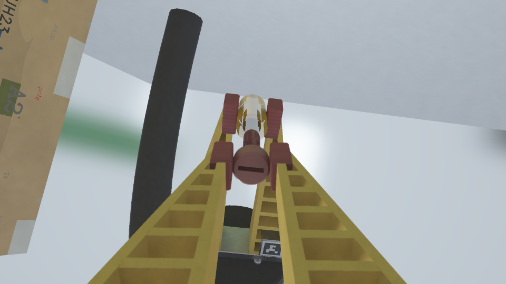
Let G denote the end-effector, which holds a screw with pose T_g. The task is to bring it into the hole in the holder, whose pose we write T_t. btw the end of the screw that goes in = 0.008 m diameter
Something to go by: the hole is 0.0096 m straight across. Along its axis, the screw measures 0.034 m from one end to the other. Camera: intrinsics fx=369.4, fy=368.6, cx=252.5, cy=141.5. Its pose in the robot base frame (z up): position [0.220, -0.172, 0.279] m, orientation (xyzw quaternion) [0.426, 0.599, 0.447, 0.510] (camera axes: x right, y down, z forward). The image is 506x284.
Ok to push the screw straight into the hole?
Yes. It's lined up and straight, so push it straight in.
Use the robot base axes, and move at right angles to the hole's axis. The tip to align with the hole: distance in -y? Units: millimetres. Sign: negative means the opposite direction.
0.0
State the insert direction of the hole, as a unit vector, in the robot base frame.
[0.89, 0.00, -0.46]
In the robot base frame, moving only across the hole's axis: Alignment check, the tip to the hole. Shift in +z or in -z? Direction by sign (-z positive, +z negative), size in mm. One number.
0.0
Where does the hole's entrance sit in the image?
[251, 128]
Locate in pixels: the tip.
[251, 136]
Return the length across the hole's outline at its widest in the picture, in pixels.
19
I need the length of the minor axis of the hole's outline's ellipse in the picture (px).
17
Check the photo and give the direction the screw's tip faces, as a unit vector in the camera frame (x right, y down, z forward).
[0.00, -0.40, 0.92]
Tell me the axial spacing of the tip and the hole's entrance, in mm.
11.4
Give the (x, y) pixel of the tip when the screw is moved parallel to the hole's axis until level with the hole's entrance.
[251, 128]
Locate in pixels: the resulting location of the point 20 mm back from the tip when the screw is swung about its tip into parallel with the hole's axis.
[251, 154]
